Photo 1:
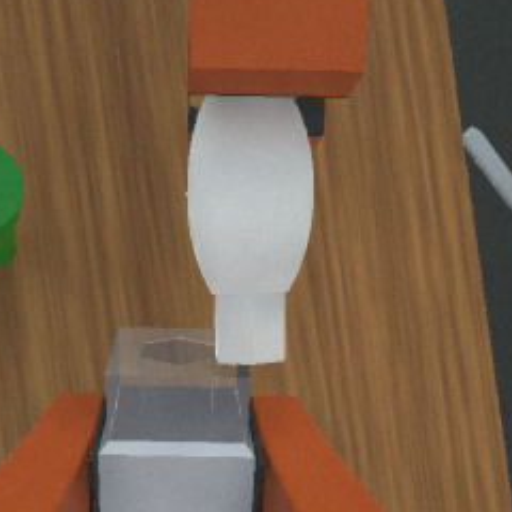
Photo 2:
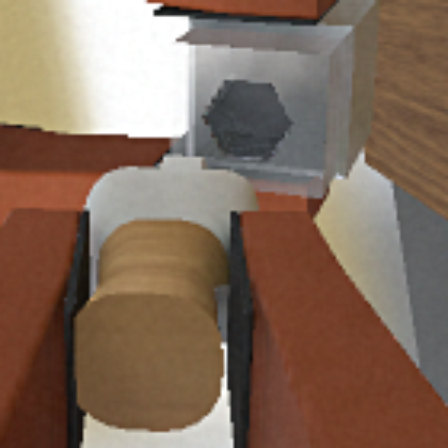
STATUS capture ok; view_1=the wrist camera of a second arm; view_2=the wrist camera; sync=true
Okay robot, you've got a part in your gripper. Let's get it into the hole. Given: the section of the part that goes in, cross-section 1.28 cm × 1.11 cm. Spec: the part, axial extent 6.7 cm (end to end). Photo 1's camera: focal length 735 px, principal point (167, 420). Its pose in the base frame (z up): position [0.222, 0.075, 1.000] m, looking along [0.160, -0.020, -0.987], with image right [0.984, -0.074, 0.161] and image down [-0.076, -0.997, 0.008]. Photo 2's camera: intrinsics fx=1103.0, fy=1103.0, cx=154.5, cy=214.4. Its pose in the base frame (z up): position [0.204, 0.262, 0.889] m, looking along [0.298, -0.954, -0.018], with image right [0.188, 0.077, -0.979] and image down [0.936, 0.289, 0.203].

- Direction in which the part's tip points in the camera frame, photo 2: [0.09, -0.32, 0.94]
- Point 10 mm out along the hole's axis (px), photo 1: (179, 296)
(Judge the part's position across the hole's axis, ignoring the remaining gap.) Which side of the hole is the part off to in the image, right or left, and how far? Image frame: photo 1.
Right, 13 mm
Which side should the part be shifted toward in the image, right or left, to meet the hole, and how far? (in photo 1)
Left, 13 mm
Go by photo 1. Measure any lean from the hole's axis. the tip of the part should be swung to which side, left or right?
left
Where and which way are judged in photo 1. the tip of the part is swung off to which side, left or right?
right
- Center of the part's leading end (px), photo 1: (249, 360)
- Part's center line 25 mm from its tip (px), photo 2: (172, 236)
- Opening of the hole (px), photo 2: (246, 120)
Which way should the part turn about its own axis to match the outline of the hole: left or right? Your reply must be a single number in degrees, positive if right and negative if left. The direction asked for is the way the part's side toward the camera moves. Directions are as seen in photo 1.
0
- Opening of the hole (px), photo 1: (178, 350)
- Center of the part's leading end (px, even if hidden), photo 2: (183, 186)
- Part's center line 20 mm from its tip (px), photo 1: (247, 238)
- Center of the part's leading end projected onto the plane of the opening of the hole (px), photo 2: (187, 182)
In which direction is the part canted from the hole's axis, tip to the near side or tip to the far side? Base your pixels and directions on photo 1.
Near side
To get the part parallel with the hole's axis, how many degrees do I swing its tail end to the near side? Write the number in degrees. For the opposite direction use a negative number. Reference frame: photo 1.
14
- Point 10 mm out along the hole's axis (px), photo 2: (230, 138)
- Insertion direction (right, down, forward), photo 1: [-0.01, 0.91, 0.42]
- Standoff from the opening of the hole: 2 mm
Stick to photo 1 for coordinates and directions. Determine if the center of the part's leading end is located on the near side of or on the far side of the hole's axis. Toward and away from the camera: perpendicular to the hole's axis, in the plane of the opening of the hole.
Near side
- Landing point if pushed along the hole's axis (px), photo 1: (248, 371)
